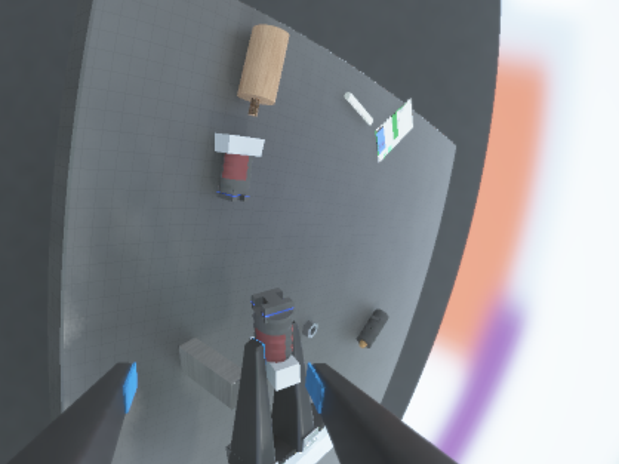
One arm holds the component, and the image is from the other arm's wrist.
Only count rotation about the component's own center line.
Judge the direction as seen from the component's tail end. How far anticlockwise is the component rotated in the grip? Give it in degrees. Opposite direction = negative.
+20
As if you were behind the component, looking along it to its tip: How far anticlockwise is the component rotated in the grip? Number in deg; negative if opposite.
+20
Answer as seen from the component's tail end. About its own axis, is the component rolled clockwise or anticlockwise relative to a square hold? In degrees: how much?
20 degrees anticlockwise
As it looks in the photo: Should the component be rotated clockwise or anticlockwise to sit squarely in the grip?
Anticlockwise
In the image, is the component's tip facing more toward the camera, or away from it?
Toward
